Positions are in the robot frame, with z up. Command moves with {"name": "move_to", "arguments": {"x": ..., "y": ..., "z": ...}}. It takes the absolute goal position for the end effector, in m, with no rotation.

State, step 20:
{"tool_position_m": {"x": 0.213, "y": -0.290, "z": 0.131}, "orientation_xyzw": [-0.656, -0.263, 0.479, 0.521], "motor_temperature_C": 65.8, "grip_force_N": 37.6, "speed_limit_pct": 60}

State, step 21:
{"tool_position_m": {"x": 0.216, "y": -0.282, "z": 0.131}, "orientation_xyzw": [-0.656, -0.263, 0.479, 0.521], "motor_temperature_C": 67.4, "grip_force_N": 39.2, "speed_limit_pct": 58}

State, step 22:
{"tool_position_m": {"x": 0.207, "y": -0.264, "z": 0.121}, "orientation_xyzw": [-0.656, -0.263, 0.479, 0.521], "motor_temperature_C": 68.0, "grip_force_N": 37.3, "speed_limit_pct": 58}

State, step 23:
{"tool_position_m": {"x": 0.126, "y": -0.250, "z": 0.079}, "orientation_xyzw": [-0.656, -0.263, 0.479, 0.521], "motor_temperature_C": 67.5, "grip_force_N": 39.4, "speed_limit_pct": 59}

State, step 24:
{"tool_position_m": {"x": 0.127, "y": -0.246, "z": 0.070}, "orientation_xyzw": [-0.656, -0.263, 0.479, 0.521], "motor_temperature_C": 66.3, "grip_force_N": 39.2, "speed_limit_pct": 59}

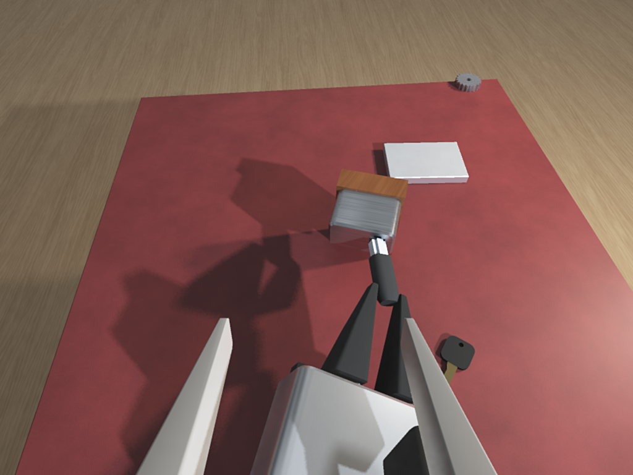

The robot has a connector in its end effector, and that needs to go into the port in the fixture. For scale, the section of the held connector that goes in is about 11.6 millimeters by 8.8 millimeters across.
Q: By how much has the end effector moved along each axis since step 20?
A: {"x": -0.086, "y": 0.044, "z": -0.061}
